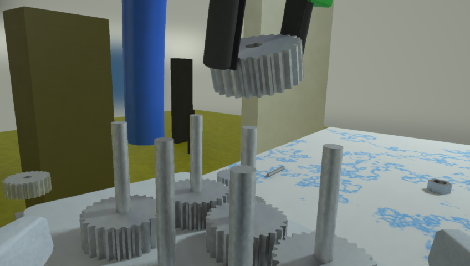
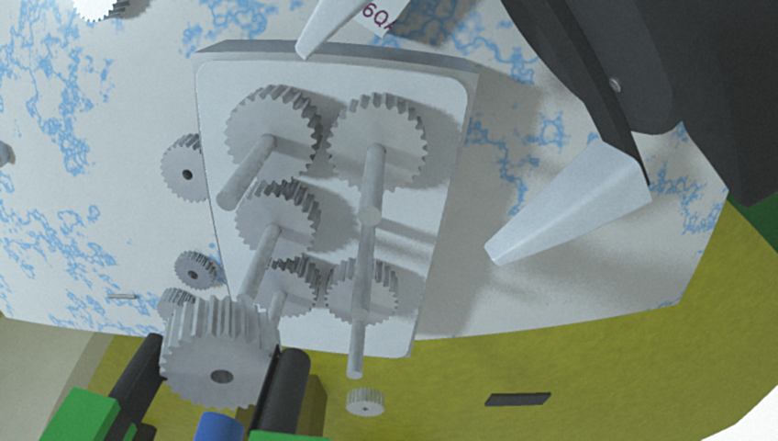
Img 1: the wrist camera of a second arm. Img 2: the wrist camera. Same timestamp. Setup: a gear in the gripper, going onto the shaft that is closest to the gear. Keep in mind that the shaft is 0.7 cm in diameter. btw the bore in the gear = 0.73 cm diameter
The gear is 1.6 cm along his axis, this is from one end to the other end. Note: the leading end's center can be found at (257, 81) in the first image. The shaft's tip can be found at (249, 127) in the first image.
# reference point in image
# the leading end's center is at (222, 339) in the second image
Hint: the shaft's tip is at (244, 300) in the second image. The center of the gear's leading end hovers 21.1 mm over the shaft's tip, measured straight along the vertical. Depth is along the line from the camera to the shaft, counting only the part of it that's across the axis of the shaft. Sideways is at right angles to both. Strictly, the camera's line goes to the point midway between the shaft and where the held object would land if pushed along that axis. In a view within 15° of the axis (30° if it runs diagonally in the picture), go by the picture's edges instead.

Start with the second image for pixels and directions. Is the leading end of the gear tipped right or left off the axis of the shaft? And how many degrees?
Left, 14°

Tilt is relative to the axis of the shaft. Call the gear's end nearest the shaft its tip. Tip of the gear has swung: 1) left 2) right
1

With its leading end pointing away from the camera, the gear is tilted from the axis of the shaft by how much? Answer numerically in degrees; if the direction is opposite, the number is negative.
13

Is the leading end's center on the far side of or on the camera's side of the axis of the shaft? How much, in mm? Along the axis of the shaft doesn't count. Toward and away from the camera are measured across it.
Camera's side, 2 mm
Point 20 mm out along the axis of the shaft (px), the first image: (251, 83)
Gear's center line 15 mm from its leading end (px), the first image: (253, 46)
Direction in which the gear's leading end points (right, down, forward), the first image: [0.14, 0.87, 0.46]
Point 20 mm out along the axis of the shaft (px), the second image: (228, 342)
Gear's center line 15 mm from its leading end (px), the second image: (222, 375)
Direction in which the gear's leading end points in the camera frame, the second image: [-0.30, -0.51, 0.80]
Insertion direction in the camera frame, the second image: [0.01, -0.59, 0.81]
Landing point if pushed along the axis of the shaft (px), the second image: (240, 294)
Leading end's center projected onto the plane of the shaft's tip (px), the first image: (256, 128)
